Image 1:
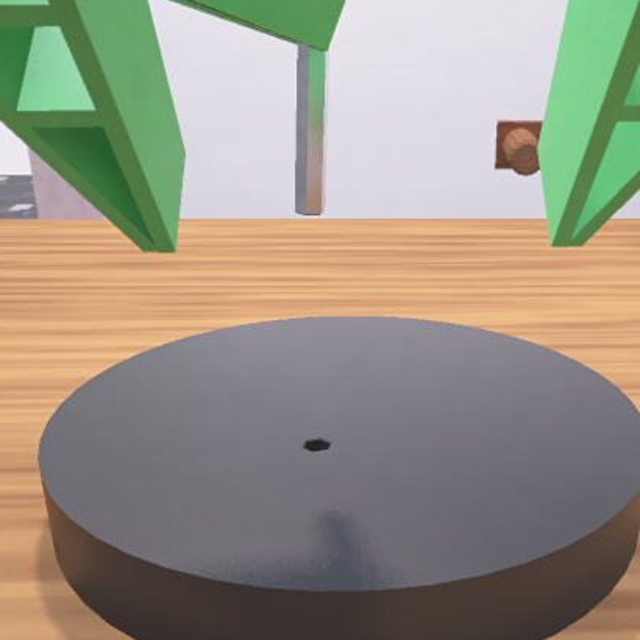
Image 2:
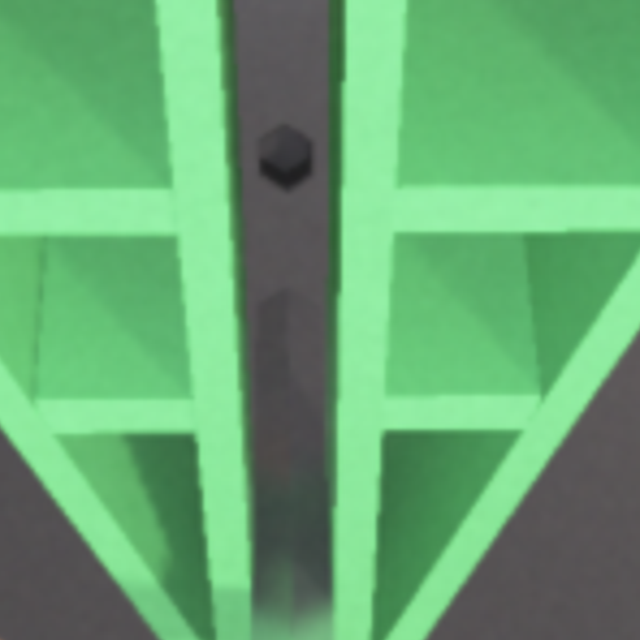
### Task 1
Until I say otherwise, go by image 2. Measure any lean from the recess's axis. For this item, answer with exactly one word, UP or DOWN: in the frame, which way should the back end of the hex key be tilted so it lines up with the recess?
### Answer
UP
